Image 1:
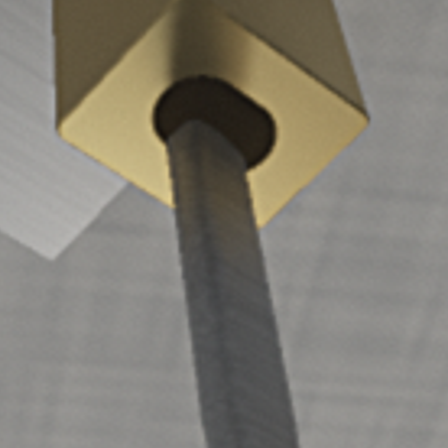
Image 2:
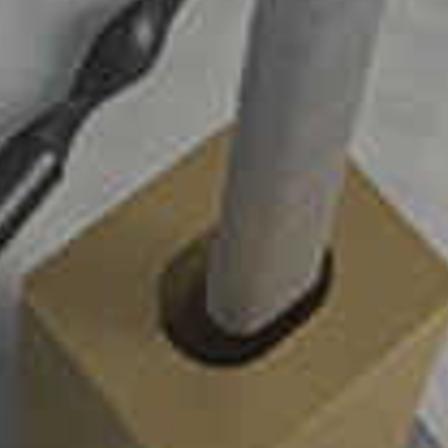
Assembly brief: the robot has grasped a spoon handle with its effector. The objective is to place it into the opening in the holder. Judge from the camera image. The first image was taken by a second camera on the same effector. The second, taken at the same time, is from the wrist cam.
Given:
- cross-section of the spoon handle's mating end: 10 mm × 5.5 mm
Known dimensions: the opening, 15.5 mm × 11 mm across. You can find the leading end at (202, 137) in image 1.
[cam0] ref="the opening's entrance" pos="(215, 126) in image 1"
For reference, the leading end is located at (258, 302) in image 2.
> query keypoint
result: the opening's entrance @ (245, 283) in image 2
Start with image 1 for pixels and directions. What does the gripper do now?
It's lined up and straight, so slide it straight in.
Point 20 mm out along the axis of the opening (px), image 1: (233, 234)
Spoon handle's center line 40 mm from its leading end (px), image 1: (241, 375)
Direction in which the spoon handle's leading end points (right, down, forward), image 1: [-0.13, -0.61, 0.78]
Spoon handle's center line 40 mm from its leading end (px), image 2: (309, 56)
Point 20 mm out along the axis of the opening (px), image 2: (267, 172)
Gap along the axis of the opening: 0.2 mm
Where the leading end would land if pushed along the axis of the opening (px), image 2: (258, 303)
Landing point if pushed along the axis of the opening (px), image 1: (202, 137)
